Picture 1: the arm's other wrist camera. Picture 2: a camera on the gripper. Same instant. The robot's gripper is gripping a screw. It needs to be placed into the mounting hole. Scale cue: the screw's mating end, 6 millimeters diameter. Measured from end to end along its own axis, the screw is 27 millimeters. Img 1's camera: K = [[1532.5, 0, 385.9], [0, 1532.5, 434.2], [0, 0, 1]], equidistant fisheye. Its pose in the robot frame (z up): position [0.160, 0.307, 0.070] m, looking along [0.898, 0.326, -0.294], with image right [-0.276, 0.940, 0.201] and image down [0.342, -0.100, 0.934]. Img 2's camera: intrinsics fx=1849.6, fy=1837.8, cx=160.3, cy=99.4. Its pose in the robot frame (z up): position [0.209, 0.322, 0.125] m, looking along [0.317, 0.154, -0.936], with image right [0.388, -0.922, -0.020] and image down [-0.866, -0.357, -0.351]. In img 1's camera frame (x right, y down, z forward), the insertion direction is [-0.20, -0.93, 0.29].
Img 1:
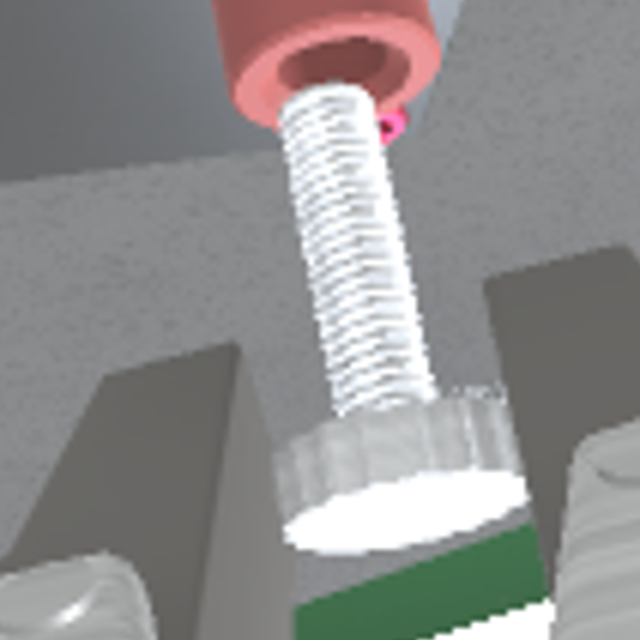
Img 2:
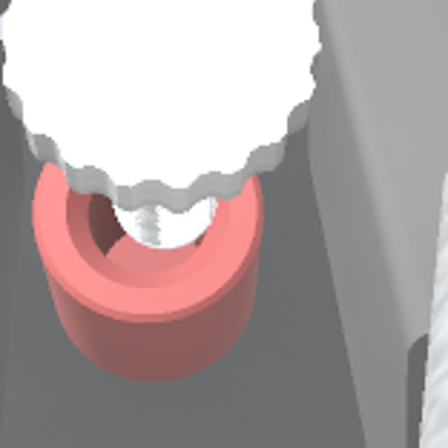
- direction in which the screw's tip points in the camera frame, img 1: [-0.19, -0.93, 0.31]
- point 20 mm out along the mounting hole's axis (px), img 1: [401, 374]
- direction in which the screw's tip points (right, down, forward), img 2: [0.01, 0.33, 0.94]
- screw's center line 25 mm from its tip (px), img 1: [403, 487]
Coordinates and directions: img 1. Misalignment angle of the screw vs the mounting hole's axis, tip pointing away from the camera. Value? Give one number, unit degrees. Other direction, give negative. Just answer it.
1
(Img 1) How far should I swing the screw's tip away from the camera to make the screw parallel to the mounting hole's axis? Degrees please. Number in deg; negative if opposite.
-1
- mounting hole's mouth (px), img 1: [336, 80]
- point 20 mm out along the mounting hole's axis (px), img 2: [137, 87]
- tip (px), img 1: [324, 106]
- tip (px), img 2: [165, 202]
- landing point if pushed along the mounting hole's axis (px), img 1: [319, 83]
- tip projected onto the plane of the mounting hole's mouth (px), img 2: [165, 210]
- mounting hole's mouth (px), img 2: [147, 208]
